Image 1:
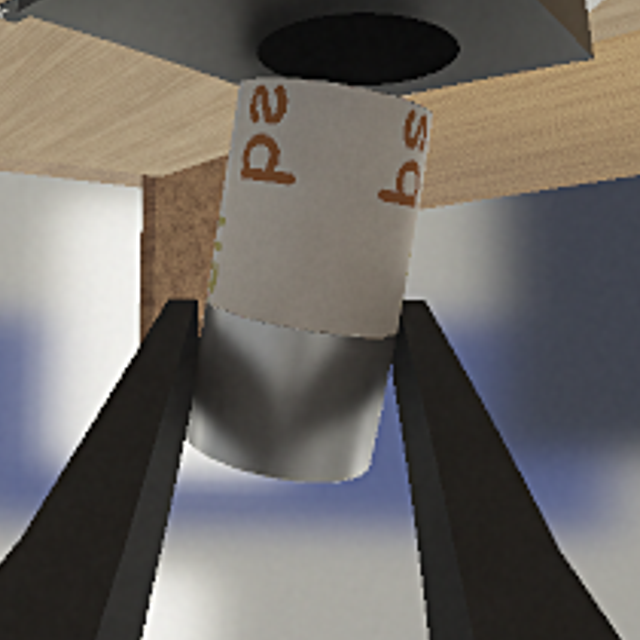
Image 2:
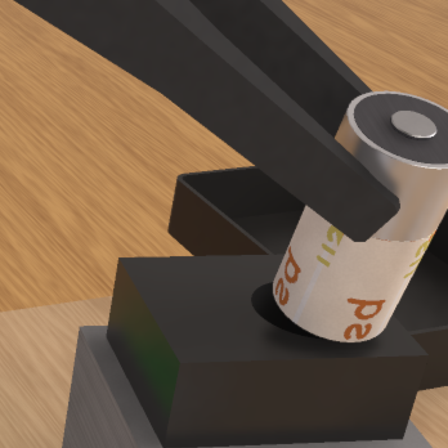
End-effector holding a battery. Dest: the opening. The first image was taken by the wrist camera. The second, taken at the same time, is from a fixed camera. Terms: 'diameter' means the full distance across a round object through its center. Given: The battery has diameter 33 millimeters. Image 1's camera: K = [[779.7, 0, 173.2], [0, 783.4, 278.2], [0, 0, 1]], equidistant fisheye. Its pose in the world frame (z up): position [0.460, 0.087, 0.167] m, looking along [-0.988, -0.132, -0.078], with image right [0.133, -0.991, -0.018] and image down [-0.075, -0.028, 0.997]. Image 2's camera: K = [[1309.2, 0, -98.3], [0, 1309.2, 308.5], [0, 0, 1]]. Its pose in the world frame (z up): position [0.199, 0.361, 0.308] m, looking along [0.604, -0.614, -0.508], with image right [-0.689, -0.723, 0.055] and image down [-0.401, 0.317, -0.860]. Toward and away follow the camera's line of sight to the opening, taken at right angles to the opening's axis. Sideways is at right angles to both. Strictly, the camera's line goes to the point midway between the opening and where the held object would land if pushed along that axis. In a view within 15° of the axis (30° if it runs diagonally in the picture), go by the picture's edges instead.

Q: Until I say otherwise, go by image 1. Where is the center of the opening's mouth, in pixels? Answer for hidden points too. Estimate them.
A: x=358, y=53
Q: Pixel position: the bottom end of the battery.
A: x=335, y=97
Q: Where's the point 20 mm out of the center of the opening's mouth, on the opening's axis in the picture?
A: x=362, y=173
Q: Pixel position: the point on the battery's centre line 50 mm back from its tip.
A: x=288, y=388
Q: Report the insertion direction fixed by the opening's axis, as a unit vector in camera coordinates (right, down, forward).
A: [0.02, -1.00, 0.08]
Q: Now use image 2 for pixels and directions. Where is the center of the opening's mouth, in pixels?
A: x=309, y=308
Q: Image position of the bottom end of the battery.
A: x=329, y=302
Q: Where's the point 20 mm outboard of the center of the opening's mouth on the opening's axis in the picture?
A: x=324, y=248
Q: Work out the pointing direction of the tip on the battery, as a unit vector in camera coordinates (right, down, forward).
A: [-0.12, 0.72, 0.68]
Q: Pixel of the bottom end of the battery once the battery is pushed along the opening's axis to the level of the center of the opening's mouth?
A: x=325, y=319
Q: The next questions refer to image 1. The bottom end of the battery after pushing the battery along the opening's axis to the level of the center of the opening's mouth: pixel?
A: x=334, y=65
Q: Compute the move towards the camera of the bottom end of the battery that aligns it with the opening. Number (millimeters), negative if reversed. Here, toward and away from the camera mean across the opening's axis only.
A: 5
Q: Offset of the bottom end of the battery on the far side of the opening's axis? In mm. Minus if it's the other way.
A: 5
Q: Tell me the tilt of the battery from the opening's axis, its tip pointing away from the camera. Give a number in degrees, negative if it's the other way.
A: -9.1
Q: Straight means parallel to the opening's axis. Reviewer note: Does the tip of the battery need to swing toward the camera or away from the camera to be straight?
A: The tip needs to swing 9.1° away from the camera.
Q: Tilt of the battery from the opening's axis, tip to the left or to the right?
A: right
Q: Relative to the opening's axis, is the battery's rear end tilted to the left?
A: yes
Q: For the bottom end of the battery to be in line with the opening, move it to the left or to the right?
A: right
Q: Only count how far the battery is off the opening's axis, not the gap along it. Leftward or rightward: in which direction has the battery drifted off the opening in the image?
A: Leftward
